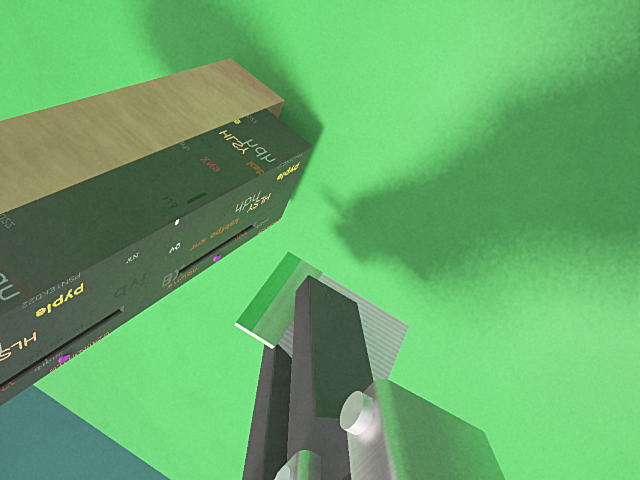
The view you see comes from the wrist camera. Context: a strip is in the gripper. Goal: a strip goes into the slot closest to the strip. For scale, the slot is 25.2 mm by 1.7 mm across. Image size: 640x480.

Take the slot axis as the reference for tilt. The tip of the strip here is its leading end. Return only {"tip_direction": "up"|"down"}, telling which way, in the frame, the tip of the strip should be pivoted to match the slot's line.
{"tip_direction": "up"}
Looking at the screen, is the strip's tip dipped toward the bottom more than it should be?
Yes
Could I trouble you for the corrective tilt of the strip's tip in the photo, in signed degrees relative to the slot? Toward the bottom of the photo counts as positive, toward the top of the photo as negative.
-10°
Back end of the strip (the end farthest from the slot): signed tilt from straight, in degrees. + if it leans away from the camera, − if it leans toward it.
7°
